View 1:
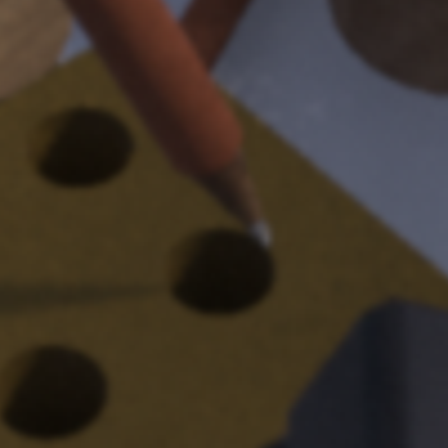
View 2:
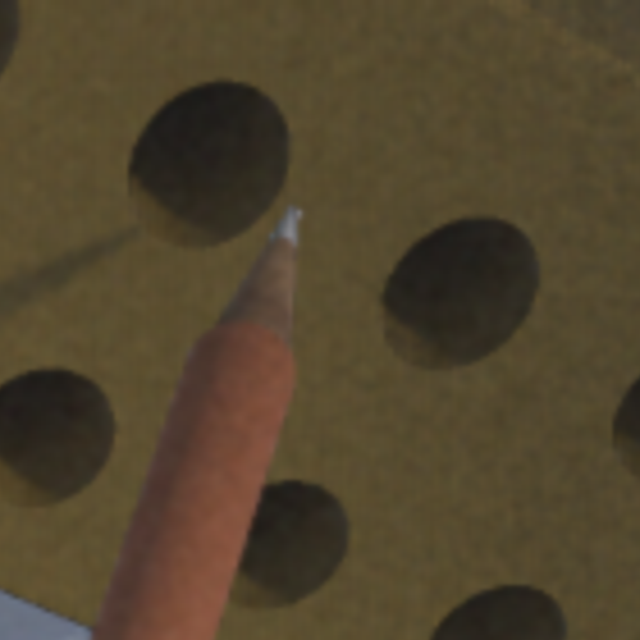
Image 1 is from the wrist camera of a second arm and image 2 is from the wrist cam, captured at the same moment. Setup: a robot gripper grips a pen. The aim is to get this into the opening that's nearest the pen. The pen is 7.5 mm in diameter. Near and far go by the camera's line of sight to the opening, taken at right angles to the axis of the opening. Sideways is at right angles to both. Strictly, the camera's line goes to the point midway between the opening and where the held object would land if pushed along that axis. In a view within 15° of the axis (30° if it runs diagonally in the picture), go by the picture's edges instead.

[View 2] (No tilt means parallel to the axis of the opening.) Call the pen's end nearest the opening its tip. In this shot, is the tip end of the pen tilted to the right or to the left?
It's tilted to the right.
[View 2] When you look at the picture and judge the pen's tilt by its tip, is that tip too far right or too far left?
The tip is too far right.
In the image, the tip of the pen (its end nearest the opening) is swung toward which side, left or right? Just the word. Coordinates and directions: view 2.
right
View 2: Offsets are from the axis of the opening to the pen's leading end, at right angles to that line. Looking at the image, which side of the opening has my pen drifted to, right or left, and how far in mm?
Right, 4.6 mm
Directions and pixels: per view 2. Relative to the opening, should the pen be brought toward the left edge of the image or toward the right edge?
It should be brought toward the left edge.
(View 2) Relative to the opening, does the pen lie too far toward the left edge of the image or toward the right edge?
It lies too far toward the right edge.
